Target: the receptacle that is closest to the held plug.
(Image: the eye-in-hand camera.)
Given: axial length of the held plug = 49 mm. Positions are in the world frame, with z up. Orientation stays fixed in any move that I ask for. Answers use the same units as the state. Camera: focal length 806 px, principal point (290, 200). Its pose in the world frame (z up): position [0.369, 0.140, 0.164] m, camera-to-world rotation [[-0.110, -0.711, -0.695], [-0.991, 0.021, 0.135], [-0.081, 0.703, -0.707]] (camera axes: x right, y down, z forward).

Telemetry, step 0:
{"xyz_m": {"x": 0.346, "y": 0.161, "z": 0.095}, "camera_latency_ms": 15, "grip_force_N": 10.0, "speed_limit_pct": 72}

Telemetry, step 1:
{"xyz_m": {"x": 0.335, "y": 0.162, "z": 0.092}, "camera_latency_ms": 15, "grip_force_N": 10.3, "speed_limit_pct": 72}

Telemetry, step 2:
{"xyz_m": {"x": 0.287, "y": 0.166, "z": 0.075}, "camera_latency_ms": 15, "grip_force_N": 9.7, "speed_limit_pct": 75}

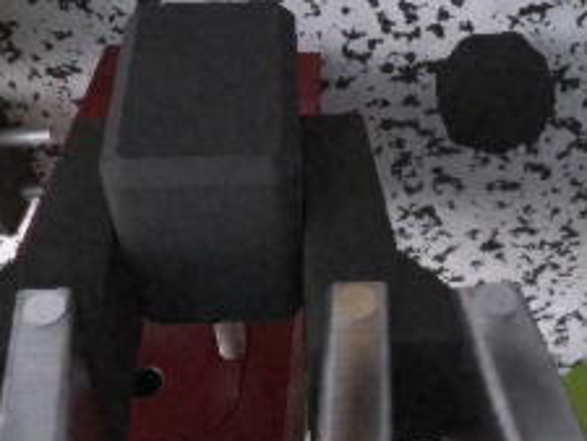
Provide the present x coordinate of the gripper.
0.287
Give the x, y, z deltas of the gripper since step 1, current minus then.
{"x": -0.048, "y": 0.004, "z": -0.017}
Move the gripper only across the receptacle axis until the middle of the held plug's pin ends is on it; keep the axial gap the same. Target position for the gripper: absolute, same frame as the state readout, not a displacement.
{"x": 0.288, "y": 0.178, "z": 0.080}
